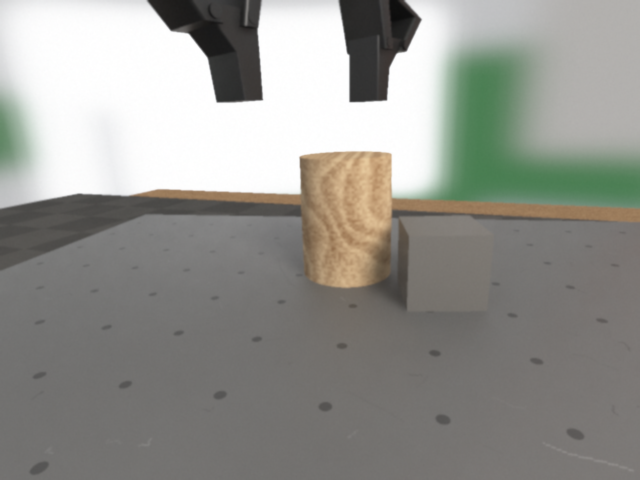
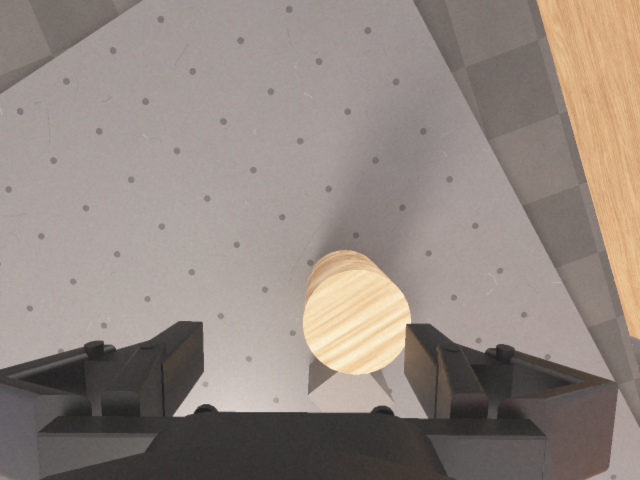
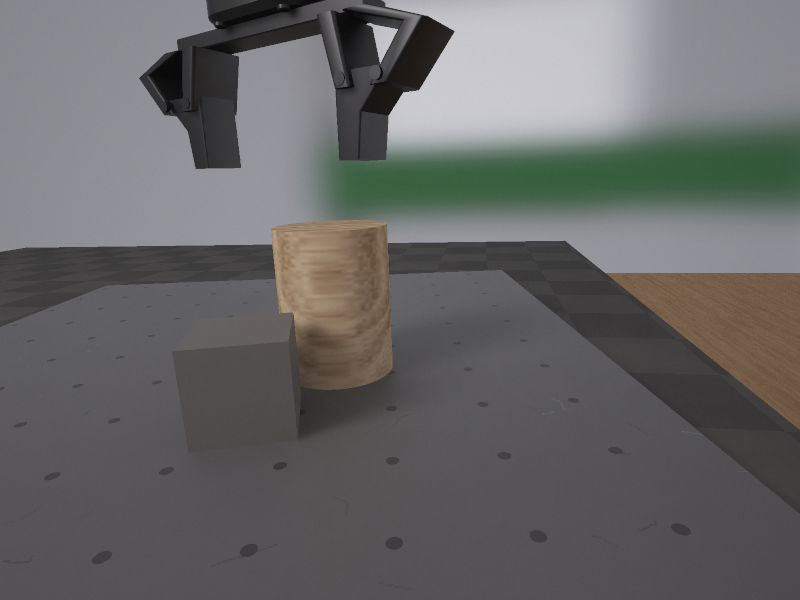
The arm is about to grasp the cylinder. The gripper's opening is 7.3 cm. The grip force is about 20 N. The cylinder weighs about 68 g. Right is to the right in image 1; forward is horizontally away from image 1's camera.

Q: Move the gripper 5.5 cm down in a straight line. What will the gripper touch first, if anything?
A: The cylinder
